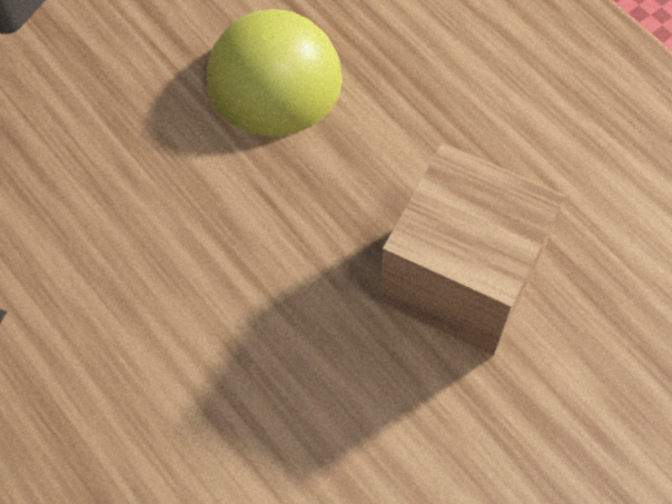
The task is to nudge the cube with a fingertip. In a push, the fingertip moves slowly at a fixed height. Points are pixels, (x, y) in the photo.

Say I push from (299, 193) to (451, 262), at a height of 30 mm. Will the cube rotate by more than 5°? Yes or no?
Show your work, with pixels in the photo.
In the photo, it goes mostly right.
The center of mass is at (468, 252). Projected to the push's height, it's at (469, 248).
The push's line passes below the center of mass.
Pushing right, below the center of mass, turns it counterclockwise.
Answer: Yes
